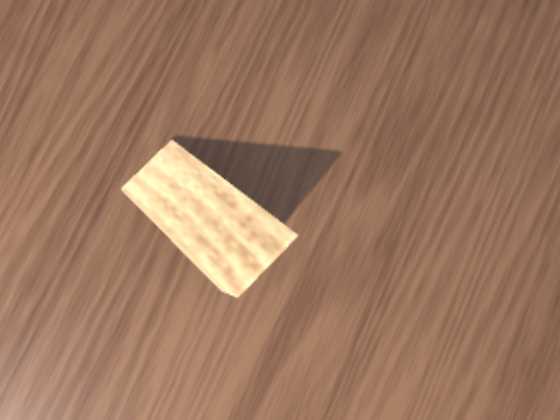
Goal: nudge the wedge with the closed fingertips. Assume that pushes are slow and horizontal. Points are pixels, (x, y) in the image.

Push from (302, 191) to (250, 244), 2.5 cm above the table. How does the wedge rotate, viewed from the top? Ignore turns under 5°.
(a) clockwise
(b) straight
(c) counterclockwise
a
